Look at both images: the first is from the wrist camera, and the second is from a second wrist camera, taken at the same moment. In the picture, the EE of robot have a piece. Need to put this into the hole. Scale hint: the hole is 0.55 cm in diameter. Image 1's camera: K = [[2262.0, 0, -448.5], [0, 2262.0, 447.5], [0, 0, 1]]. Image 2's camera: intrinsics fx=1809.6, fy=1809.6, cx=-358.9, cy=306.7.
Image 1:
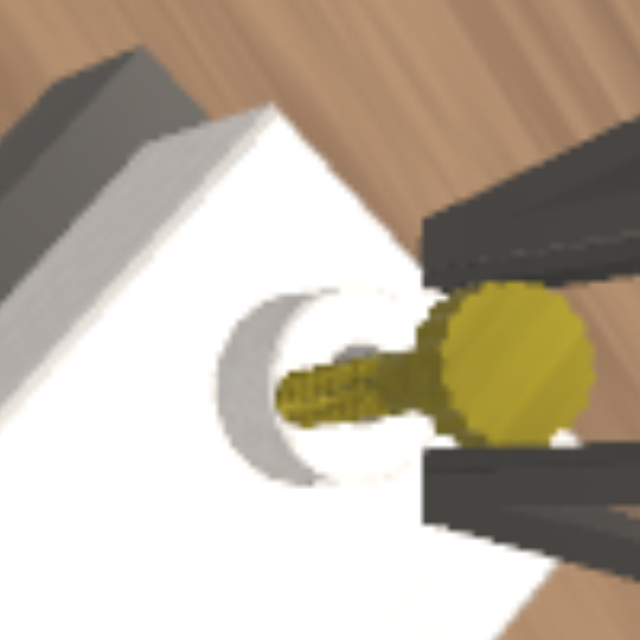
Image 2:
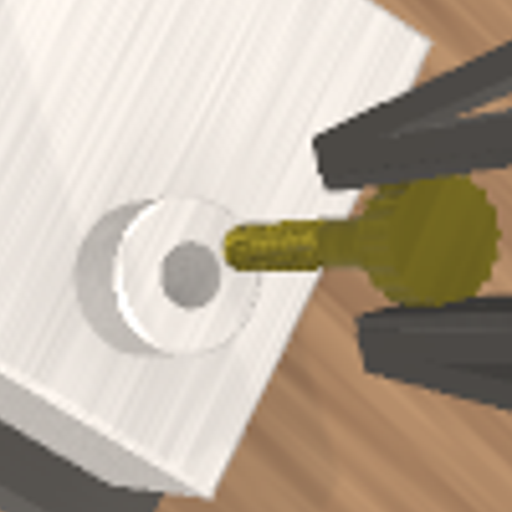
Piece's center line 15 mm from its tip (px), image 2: (364, 242)
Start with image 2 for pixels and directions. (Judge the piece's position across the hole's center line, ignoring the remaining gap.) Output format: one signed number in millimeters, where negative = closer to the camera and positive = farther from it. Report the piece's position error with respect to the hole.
4.6
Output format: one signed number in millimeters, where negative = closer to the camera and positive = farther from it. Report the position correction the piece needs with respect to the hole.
-4.6
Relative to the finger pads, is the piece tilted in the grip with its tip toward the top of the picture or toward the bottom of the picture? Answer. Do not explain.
Up
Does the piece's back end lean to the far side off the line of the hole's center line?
Yes
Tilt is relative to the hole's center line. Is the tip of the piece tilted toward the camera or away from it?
toward
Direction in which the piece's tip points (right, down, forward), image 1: [-0.19, 0.06, 0.98]
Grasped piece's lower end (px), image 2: (241, 248)
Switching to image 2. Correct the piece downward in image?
Yes
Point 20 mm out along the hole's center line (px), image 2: (340, 263)
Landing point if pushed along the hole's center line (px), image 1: (297, 399)
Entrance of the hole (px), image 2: (190, 275)
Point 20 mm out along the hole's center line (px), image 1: (564, 365)
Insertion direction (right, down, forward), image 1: [-0.24, 0.03, 0.97]
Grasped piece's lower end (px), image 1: (300, 399)
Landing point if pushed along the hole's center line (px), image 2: (238, 248)
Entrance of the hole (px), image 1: (361, 384)
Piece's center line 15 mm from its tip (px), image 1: (432, 377)
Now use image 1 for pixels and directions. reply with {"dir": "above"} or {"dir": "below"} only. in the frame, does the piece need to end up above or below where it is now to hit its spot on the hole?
{"dir": "above"}
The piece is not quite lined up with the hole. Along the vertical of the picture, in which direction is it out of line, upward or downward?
Downward
